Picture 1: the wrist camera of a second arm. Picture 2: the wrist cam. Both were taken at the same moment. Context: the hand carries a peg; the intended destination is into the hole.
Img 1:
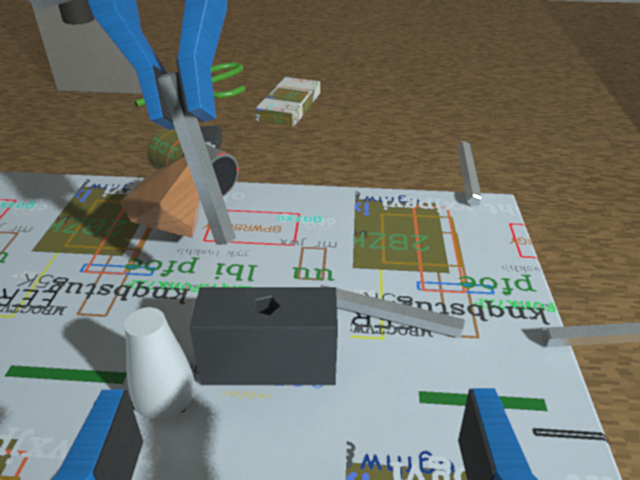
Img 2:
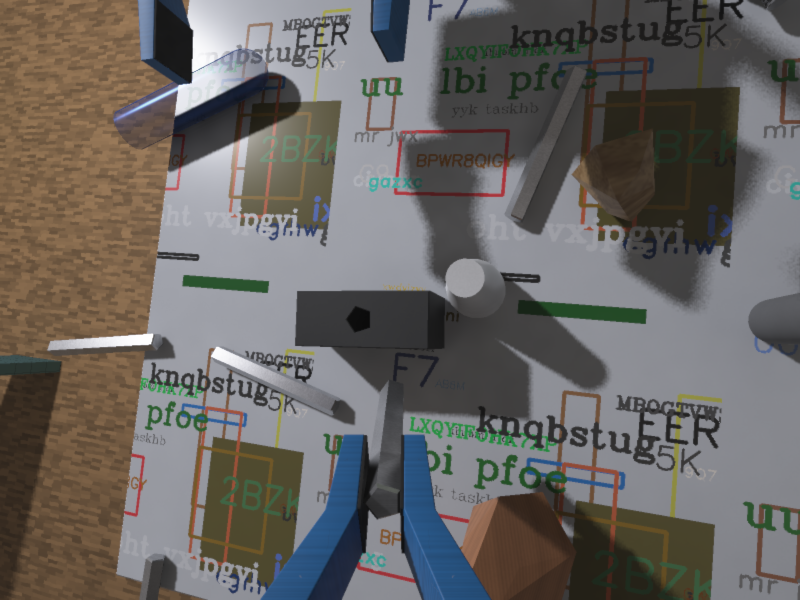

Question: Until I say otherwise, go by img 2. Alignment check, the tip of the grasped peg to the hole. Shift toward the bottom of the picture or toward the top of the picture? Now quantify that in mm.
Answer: Up, 31.4 mm
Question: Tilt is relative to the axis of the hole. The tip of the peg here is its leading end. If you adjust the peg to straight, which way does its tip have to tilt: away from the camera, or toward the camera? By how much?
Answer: Toward the camera, 13 degrees
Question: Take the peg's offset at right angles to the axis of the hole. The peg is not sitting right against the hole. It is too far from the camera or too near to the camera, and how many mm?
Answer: Too near to the camera, by 17.8 mm.
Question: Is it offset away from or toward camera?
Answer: Toward
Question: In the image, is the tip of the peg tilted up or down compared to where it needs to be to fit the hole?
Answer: up
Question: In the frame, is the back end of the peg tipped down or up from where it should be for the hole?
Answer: down
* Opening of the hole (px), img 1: [266, 305]
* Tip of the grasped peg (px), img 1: [226, 241]
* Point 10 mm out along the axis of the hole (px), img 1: [265, 289]
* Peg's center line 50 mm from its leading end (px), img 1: [191, 140]
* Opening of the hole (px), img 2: [359, 319]
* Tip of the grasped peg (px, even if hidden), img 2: [393, 390]
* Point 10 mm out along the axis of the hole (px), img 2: [351, 318]
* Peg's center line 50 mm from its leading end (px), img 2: [388, 447]
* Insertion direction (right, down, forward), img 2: [0.25, 0.08, 0.96]
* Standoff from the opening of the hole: 13.4 mm
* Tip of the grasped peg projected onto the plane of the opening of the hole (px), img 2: [401, 387]
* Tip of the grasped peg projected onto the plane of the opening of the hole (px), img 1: [228, 262]
